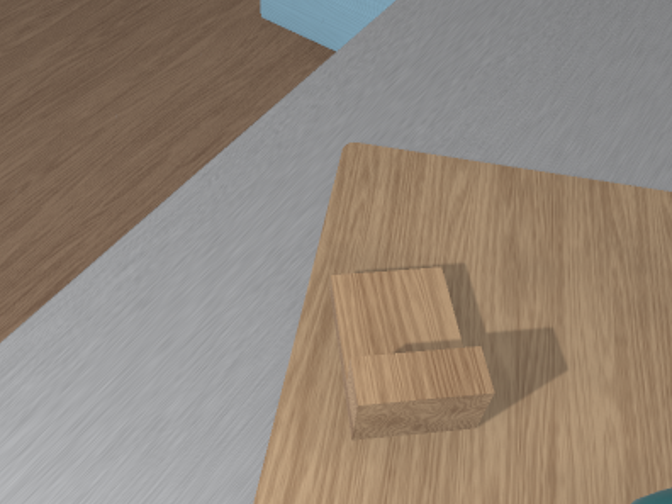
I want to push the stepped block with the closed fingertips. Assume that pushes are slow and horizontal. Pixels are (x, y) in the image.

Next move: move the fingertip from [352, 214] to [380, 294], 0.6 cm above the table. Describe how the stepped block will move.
It slides along with almost no turn.
